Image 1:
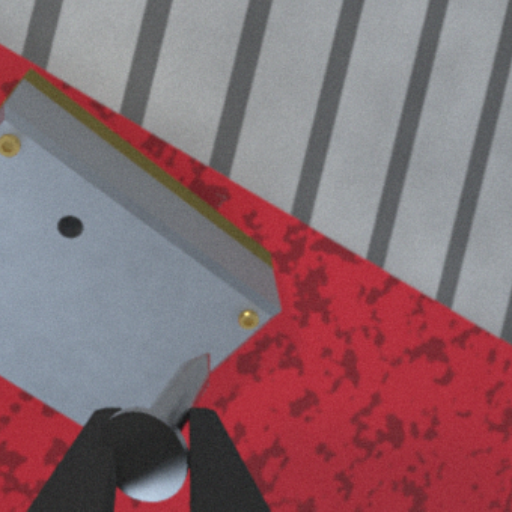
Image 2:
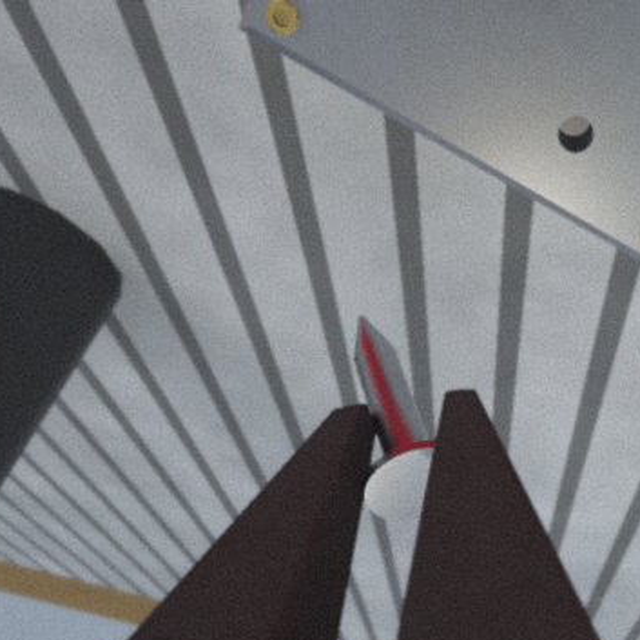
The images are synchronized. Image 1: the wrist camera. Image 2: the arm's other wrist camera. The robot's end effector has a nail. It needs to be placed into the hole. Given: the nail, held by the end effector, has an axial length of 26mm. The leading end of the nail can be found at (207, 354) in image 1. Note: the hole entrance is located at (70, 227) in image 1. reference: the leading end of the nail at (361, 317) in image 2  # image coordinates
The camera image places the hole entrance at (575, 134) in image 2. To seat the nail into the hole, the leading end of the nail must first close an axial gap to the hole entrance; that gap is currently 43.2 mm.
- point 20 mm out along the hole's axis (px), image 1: (52, 282)
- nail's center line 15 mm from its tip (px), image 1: (174, 405)
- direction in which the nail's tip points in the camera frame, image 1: [0.31, -0.14, 0.94]
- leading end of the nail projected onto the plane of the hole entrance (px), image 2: (409, 185)
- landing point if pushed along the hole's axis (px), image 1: (201, 213)

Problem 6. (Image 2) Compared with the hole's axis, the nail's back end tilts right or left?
right

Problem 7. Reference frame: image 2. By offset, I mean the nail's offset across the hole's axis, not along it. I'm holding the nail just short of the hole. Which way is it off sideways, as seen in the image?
Left.

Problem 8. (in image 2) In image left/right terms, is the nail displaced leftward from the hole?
Yes

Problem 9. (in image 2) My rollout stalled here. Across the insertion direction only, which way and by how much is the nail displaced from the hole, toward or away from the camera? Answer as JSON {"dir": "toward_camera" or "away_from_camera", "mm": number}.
{"dir": "away_from_camera", "mm": 13}

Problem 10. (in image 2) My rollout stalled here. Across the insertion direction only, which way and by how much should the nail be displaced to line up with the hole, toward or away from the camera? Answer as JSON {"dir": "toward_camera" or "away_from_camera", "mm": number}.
{"dir": "toward_camera", "mm": 13}

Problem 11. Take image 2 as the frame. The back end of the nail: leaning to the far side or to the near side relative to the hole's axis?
far side

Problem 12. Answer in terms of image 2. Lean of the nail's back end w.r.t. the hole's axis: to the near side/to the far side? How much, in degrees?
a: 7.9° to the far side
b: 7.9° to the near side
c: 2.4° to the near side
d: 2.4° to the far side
a
